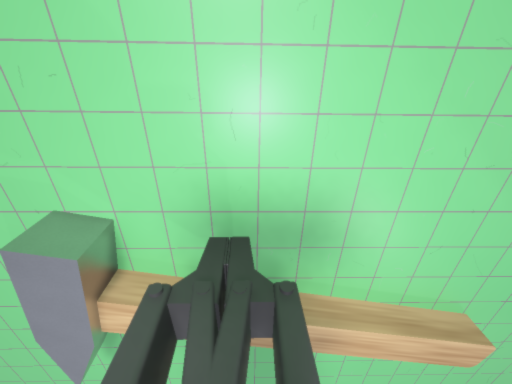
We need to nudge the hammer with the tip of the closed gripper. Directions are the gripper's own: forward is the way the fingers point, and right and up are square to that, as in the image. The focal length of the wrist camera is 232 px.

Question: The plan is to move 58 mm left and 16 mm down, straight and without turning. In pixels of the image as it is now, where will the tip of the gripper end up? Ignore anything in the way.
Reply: (111, 279)

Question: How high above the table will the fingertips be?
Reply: 13 mm

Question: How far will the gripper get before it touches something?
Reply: About 51 mm

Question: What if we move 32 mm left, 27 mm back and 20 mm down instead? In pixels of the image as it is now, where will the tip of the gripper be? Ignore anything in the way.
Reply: (146, 341)

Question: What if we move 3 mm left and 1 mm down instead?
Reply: (224, 255)
